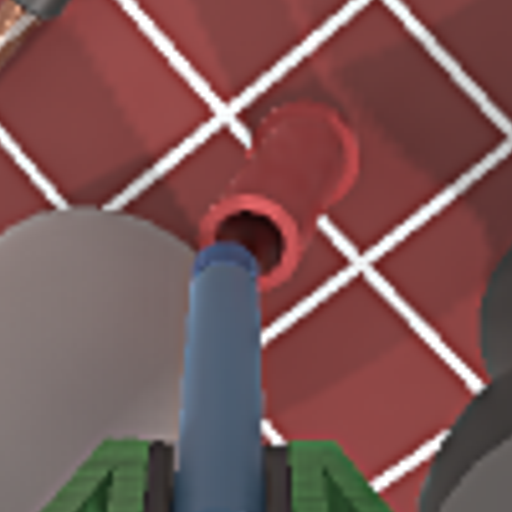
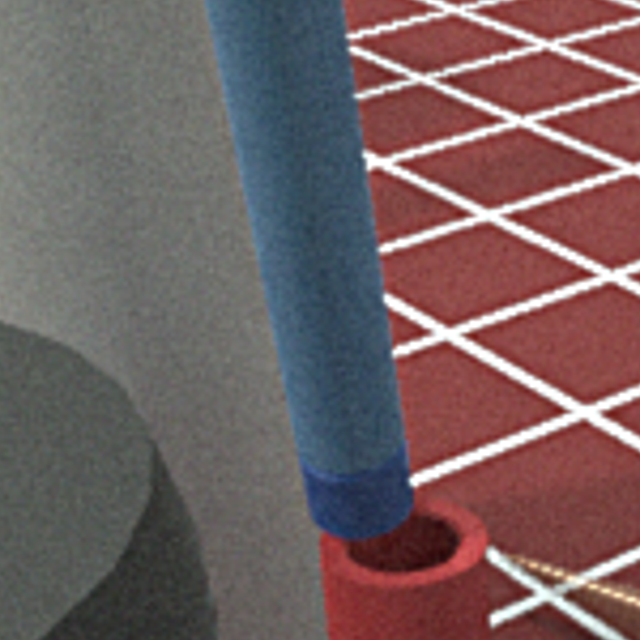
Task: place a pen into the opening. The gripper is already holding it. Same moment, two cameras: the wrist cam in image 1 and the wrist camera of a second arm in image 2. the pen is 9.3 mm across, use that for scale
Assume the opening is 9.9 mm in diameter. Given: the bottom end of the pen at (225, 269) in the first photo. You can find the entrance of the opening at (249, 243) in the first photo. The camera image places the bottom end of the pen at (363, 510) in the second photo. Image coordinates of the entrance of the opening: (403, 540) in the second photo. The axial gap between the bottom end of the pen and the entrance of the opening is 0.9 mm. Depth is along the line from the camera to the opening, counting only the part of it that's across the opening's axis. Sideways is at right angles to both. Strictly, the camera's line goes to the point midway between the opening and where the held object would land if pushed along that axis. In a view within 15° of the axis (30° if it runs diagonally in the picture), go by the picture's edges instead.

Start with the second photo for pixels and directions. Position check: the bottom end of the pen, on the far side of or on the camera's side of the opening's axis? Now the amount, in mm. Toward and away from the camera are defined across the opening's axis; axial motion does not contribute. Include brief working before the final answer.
The second photo: leading end at (363, 510), opening at (403, 540)
The first photo: leading end at (225, 269), opening at (249, 243)
Let g be the gap along the axis, d the offset away from the second photo's camera, and s the offset to the right in the second photo
s ≈ -3.3 mm
In the second photo it looks 2.8 mm out along the axis: 0.85 g + 0.53 d + 0.01 s = 2.8
In the first photo it looks -0.8 mm across the axis (right is positive): -0.77 d - 0.64 s = -0.8
Solving: g = 1.0 mm, d = 3.8 mm
Final answer: far side, 3.8 mm

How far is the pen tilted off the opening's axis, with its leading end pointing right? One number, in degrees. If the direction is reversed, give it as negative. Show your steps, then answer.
Leading end at (363, 510)
30 mm back along its center line: (312, 219)
If it were straight, that would be at (336, 178)
The difference has a component of 25.7 px left
At about 13.08 px/mm, that's 25.7 / 13.08 = 2.0 mm
Its tail end leans asin(2.0 / 30) = 4° that way, so its leading end points right
Final answer: 4

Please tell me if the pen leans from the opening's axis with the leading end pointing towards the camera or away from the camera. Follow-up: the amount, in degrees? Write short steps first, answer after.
If it were straight, the pen would be seen about 59° from end-on
It's seen about 48° from end-on
Its tail end leans 59 - 48 = 11° towards the camera, so its leading end points away from the camera
Final answer: away, 11°

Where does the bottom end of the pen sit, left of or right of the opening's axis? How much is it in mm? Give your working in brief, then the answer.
Leading end at (363, 510), opening at (403, 540)
Gap along the axis ≈ 0.9 mm
Pushed straight in, it lands at (364, 519)
Its miss has a component of 37.8 px left
Scale that way ≈ 11.45 px/mm
Offset = 37.8 / 11.45 = 3.3 mm
Final answer: left, 3.3 mm
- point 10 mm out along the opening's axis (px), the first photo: (233, 267)
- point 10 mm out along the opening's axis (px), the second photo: (396, 437)
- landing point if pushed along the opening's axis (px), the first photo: (226, 267)

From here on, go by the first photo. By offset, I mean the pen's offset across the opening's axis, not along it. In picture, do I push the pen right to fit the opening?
Yes

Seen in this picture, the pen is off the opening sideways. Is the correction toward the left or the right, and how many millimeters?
Toward the right, 0.8 mm

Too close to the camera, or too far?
Too far.

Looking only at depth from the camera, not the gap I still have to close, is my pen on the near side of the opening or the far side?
It's on the far side.
